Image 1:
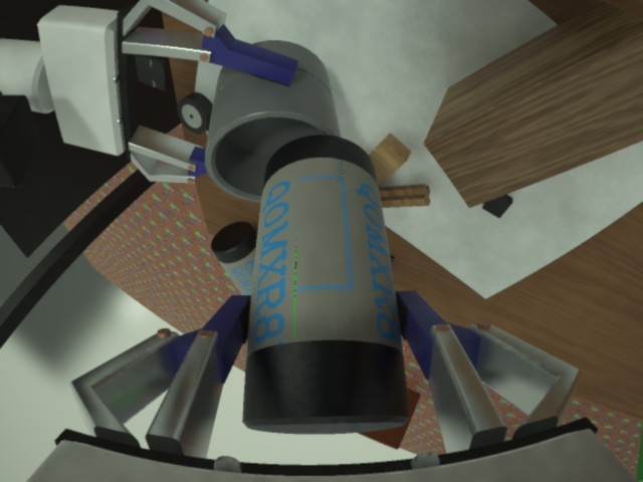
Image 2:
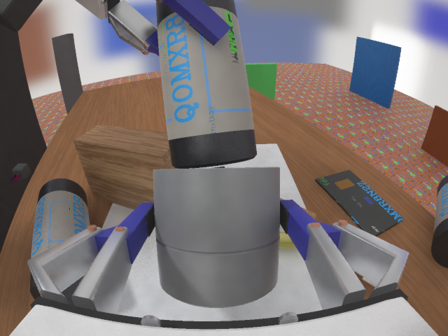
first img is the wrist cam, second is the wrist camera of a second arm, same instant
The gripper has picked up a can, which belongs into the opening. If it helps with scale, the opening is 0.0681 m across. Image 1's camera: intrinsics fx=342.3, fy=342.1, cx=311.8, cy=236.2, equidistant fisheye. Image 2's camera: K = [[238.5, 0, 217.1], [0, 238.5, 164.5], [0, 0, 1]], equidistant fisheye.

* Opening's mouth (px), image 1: (274, 164)
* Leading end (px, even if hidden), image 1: (320, 176)
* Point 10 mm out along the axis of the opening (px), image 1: (275, 178)
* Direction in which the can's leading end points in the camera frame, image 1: [-0.01, -0.81, 0.59]
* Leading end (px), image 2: (214, 161)
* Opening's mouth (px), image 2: (216, 168)
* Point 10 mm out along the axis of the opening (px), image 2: (216, 152)
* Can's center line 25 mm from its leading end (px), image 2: (210, 128)
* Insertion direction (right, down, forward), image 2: [0.02, 1.00, -0.02]
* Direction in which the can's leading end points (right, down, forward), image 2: [0.12, 0.99, 0.10]
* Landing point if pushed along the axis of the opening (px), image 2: (214, 168)
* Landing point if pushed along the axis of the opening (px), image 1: (319, 170)
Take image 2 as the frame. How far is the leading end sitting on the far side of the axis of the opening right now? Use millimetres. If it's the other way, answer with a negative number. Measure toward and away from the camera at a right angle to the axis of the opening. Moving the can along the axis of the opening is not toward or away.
26.4
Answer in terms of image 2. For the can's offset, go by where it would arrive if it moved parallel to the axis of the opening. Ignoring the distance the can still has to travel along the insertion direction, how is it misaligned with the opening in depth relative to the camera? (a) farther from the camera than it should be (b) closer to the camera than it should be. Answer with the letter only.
a
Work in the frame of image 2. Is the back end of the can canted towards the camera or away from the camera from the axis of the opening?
Towards
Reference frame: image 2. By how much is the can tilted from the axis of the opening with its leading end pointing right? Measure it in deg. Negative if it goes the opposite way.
6
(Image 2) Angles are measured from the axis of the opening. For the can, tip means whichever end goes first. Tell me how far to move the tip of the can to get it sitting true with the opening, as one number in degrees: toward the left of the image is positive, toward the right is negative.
6°
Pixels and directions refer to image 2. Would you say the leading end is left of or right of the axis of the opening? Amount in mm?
1.1 mm left
